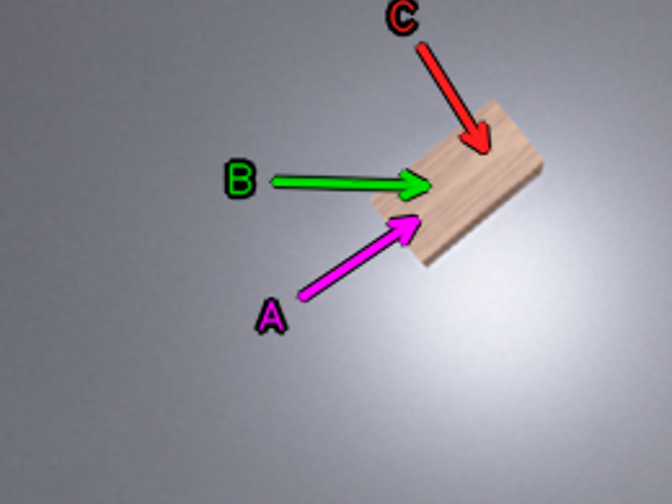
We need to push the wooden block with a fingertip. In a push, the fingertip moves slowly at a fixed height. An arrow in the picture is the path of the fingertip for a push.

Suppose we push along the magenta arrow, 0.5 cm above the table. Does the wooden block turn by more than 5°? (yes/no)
no
